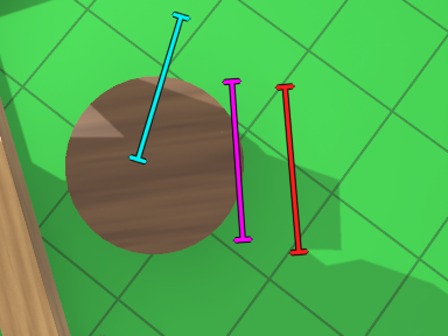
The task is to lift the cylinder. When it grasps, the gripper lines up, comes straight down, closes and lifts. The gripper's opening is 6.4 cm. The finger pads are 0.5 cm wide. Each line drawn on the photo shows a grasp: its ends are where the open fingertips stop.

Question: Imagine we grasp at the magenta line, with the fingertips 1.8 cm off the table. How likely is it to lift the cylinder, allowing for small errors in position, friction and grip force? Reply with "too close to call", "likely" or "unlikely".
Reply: unlikely
